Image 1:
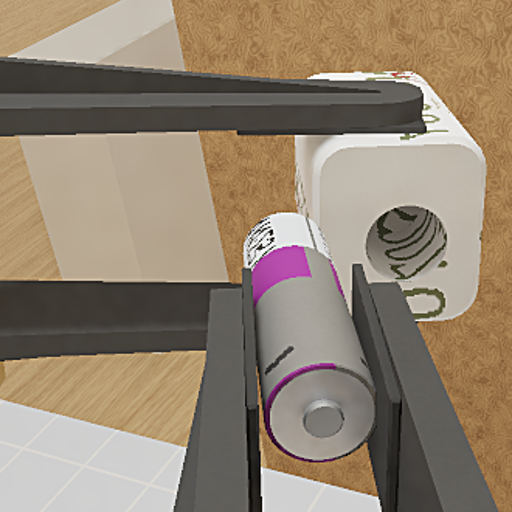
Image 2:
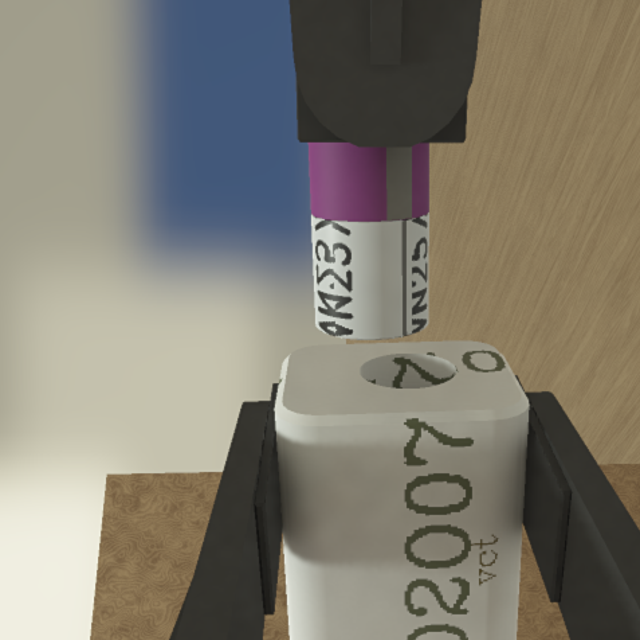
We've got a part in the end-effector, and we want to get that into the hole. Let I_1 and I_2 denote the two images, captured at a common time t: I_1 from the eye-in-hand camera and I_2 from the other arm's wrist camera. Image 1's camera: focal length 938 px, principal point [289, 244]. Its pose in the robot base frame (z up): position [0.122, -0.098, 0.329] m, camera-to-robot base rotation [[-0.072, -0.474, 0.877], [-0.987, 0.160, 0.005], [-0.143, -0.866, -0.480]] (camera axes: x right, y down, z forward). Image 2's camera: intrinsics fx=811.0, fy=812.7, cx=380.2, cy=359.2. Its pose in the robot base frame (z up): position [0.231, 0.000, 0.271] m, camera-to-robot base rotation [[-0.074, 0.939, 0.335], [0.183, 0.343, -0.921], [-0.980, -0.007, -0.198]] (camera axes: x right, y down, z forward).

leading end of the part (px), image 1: [285, 250]
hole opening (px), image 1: [406, 244]
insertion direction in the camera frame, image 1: [-0.06, -0.39, 0.92]
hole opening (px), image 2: [407, 370]
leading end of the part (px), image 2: [372, 325]
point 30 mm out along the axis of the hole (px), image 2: [407, 181]
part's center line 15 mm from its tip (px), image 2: [370, 205]
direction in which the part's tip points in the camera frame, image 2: [0.01, 0.95, 0.32]
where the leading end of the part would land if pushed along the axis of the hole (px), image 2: [374, 436]
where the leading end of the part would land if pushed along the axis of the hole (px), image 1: [280, 217]

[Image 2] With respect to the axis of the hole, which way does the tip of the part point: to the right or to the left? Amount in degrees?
0°

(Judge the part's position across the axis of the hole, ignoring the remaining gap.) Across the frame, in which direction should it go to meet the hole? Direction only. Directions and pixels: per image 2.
right

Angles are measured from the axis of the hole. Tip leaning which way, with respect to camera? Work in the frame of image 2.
Toward the camera.

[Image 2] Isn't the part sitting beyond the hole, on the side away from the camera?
No

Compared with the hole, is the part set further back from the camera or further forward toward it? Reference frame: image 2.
Further forward
